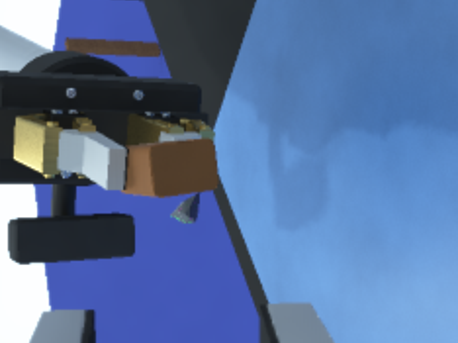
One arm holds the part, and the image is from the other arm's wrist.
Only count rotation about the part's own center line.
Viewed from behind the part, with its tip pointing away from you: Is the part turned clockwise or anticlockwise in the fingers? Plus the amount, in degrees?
clockwise, 7°
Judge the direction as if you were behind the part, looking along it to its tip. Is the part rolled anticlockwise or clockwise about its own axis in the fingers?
clockwise
